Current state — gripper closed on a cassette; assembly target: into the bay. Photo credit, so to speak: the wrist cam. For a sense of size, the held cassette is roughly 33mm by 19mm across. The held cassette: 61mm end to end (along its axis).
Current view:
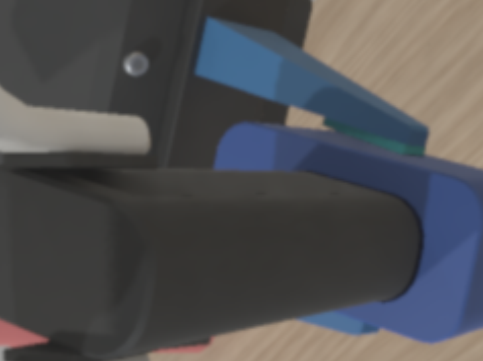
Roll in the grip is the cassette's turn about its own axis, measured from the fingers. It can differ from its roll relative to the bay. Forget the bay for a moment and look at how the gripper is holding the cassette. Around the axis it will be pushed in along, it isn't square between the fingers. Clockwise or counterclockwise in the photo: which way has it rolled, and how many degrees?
clockwise, 14 degrees

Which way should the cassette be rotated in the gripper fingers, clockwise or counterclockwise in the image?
Counterclockwise

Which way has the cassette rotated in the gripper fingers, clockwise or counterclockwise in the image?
Clockwise
